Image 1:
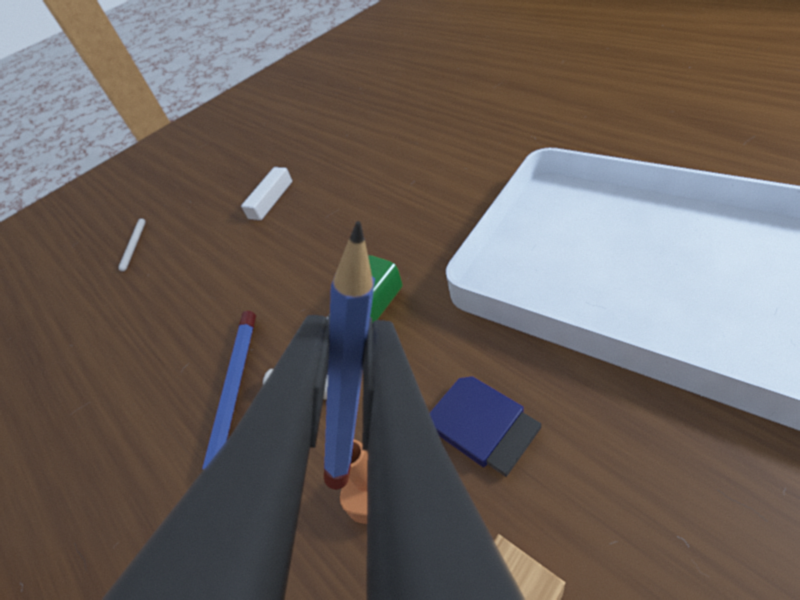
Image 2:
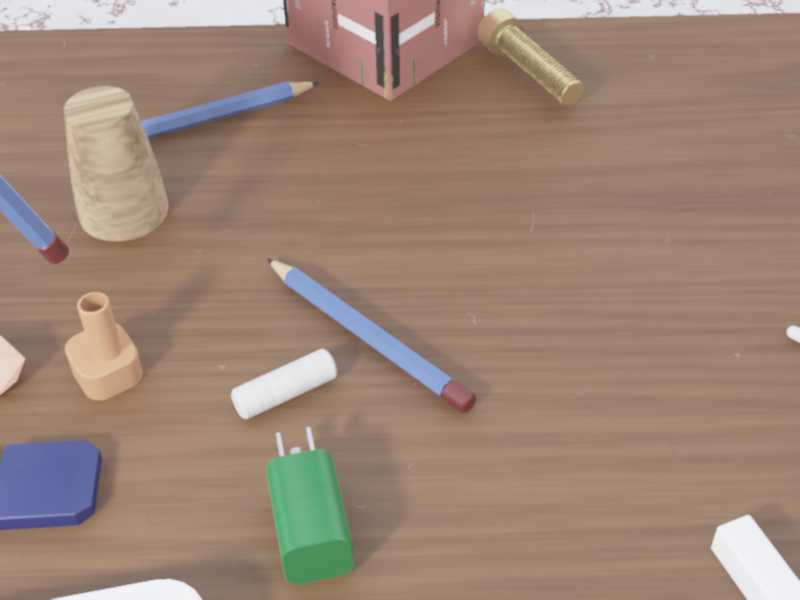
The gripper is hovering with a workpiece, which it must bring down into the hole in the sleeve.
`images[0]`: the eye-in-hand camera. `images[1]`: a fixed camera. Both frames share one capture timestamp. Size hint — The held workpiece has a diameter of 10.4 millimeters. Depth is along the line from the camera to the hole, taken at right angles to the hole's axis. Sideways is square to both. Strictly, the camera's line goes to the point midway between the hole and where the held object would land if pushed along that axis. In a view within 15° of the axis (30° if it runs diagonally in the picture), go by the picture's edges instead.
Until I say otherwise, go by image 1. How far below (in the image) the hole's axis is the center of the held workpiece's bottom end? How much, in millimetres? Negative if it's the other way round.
18.0
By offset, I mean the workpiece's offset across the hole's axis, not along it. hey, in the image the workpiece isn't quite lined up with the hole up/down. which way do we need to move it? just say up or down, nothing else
up
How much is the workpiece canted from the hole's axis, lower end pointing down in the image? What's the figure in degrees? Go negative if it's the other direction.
0.2
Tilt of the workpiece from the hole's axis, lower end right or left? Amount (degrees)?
19.1 deg left
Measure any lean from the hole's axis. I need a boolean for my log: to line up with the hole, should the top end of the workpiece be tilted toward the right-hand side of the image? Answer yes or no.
no
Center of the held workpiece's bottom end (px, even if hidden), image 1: [336, 477]
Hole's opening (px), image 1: [349, 452]
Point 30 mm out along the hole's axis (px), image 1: [329, 422]
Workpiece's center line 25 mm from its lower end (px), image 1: [338, 451]
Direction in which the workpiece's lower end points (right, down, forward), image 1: [-0.13, 0.65, 0.74]
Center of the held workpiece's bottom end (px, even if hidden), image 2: [58, 254]
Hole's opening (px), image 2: [92, 302]
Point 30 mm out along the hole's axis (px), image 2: [78, 252]
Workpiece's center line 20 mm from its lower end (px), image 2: [35, 229]
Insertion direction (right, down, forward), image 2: [0.01, 0.69, 0.72]
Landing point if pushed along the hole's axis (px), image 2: [67, 282]
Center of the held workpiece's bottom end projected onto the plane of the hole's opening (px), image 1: [348, 492]
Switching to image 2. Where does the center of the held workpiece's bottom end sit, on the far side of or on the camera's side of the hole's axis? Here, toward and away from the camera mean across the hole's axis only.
Far side
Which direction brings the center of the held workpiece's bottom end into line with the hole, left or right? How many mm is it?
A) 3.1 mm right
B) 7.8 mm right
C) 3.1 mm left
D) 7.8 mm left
B
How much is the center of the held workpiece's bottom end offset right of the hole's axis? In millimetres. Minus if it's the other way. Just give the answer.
-7.8
